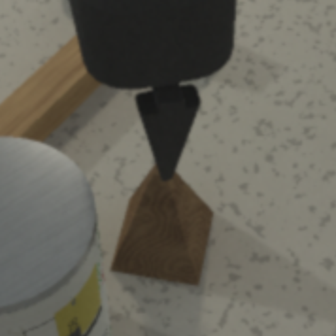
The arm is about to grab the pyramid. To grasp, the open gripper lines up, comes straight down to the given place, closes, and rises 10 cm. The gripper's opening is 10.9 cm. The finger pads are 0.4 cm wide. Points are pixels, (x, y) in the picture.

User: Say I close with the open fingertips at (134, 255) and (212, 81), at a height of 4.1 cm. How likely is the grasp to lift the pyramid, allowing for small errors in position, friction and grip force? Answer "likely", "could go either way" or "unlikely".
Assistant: likely
